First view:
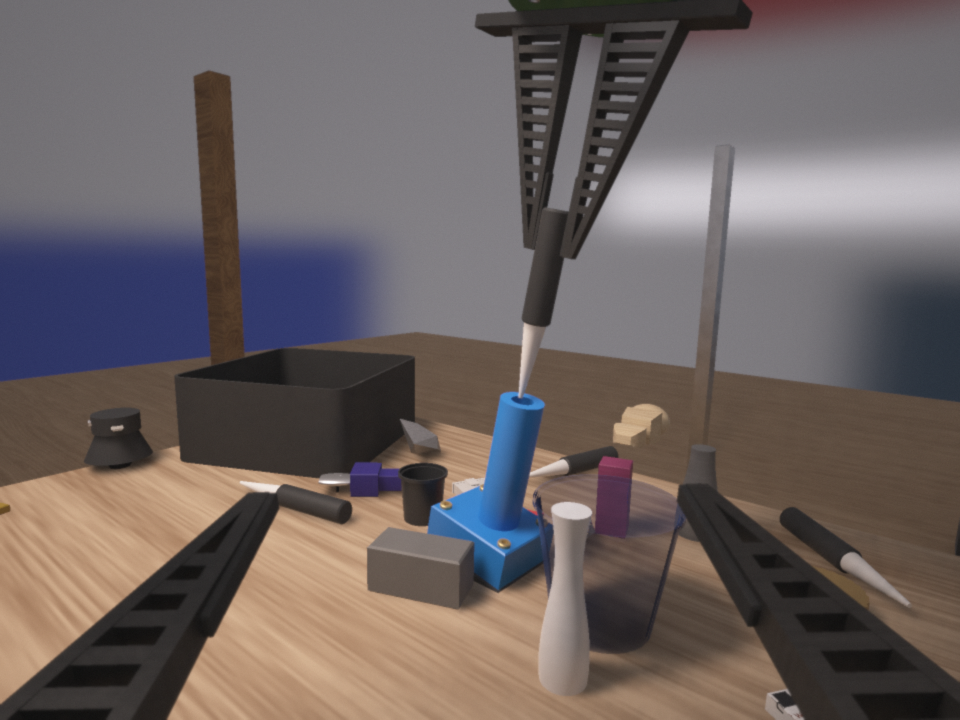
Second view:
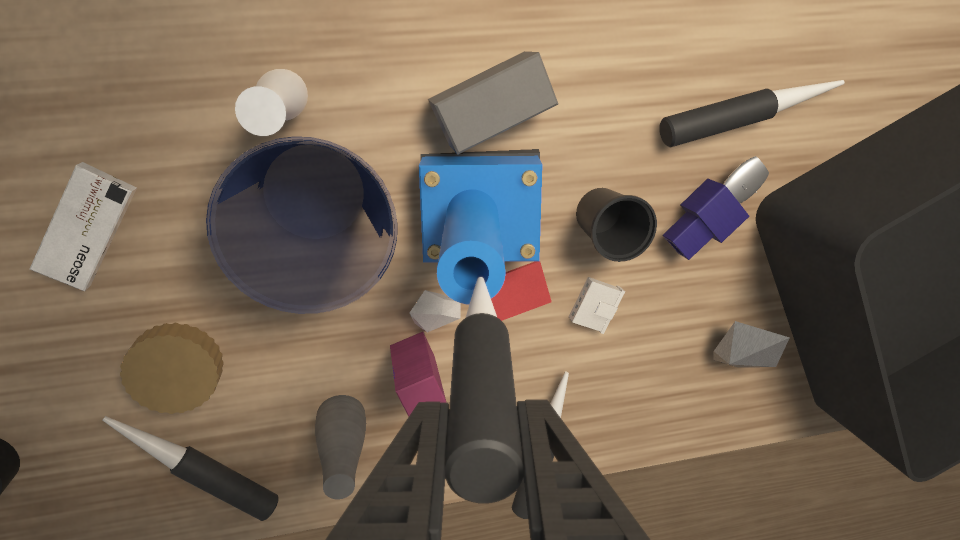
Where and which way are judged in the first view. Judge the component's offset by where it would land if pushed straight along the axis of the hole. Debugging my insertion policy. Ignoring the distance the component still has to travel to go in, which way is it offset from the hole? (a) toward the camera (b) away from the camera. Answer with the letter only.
b
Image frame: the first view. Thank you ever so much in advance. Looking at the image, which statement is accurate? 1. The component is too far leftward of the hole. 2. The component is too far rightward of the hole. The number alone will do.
1
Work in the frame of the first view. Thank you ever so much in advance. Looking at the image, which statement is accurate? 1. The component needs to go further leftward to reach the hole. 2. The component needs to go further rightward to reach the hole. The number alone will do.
2
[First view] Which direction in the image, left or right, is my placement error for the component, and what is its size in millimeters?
Left, 1 mm
